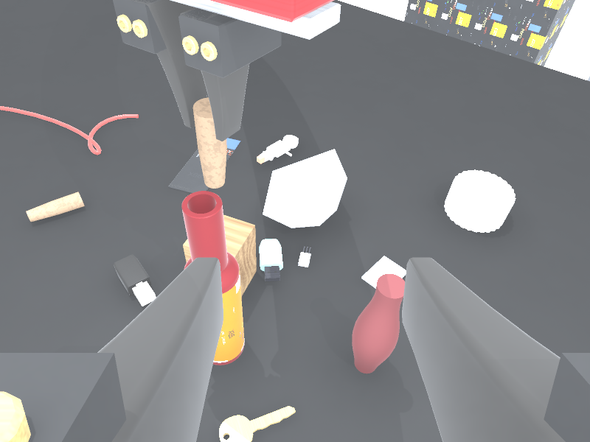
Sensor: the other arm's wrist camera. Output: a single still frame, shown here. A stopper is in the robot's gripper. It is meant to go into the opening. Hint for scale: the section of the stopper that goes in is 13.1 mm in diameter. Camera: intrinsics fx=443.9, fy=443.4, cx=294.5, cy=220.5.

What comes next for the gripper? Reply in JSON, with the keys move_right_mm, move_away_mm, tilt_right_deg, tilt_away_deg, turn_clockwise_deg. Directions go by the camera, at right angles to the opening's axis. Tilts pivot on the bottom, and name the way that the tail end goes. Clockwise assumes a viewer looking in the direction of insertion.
{"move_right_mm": -7.5, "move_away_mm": -8.9, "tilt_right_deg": -2, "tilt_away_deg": 6, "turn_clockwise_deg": 0}
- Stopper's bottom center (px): (214, 181)
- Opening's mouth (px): (201, 203)
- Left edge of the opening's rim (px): (187, 205)
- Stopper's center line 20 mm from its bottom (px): (212, 151)
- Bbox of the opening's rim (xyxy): [187, 194, 216, 213]
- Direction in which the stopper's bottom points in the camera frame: [-0.09, 0.62, 0.78]
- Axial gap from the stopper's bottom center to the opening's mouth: 5.9 mm
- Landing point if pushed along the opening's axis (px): (215, 189)
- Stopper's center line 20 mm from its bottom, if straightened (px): (211, 148)
